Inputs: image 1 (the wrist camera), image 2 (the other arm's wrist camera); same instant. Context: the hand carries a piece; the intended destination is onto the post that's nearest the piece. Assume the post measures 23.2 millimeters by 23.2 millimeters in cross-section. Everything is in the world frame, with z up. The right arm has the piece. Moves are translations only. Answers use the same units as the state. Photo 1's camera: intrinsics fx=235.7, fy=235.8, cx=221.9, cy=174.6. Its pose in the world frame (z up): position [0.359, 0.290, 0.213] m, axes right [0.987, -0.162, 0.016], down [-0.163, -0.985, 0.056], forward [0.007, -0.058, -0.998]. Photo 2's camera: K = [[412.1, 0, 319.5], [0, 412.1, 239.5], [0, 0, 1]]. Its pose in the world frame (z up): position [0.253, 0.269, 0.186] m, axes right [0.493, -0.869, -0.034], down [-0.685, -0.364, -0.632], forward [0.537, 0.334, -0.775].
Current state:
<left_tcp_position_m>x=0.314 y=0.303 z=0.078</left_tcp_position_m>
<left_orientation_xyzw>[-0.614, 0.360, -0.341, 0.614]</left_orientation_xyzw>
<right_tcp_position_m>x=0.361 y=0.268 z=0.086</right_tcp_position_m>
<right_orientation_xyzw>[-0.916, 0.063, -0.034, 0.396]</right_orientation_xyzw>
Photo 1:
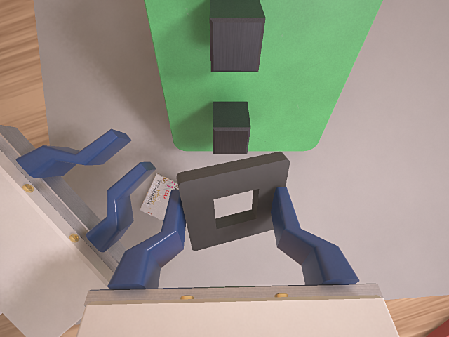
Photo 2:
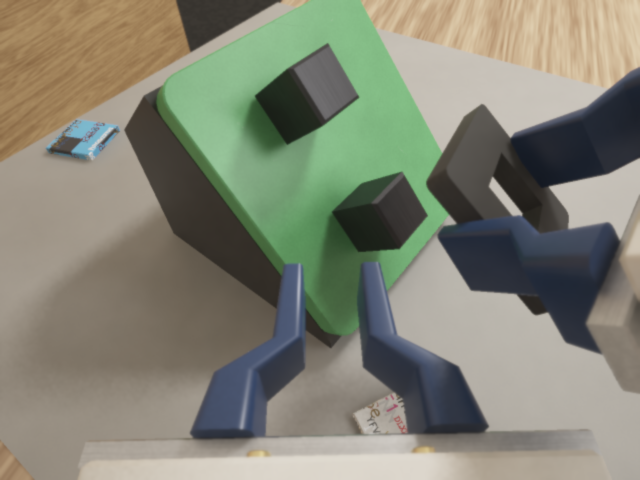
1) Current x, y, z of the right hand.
x=0.361 y=0.268 z=0.086
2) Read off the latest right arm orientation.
[-0.916, 0.063, -0.034, 0.396]
